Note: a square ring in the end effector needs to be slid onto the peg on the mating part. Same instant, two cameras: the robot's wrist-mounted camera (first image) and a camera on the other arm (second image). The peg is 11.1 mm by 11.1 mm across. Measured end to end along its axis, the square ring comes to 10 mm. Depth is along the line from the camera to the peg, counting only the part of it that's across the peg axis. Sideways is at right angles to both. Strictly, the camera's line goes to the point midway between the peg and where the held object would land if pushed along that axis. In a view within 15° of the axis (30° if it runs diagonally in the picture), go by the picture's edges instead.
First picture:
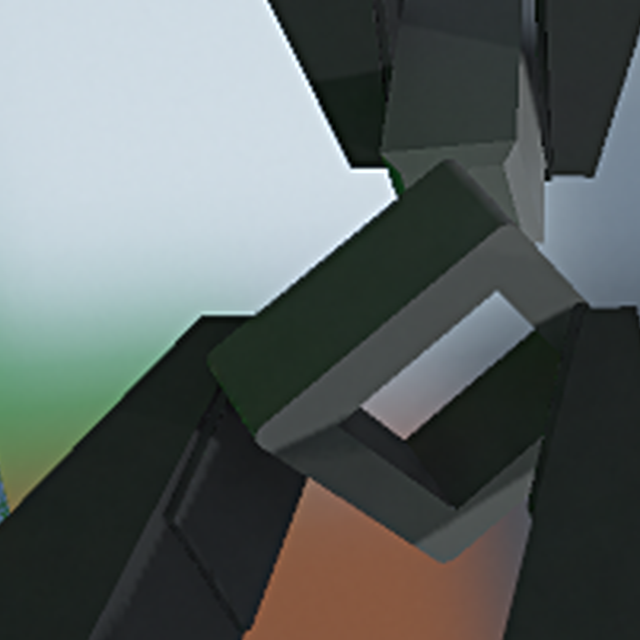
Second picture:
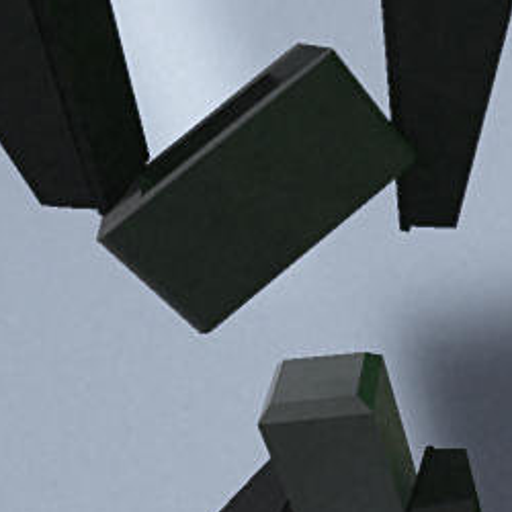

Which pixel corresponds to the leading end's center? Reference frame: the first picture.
[420, 336]

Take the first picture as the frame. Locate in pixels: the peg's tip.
[464, 209]

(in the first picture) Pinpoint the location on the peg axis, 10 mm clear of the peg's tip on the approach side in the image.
[459, 285]

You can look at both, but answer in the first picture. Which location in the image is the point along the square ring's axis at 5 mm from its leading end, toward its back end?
[448, 372]

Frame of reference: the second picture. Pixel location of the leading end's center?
[295, 223]

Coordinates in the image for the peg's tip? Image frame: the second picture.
[318, 376]

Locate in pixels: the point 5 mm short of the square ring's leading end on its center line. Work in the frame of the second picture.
[252, 176]

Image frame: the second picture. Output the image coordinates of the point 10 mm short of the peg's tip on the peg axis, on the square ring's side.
[287, 286]

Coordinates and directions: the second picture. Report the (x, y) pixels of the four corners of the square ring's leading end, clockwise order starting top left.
[192, 277], [369, 132], [421, 158], [203, 339]

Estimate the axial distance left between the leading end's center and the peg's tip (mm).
16.0

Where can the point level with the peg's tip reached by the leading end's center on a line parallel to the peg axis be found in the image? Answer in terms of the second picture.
[345, 375]

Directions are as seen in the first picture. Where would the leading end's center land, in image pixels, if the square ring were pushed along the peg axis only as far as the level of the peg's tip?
[432, 210]

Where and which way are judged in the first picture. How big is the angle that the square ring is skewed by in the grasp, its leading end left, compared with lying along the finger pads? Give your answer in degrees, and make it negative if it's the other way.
37

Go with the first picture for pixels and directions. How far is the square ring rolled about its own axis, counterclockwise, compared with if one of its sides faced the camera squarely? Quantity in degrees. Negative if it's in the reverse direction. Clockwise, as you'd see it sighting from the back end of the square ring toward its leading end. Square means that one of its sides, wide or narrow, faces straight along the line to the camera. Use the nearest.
8

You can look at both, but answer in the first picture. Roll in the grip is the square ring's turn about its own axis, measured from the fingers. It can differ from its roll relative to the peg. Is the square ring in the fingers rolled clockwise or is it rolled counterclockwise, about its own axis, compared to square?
counterclockwise

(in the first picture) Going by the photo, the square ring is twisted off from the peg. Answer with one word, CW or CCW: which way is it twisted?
CCW

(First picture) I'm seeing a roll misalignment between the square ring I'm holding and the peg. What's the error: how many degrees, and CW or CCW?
22° CCW
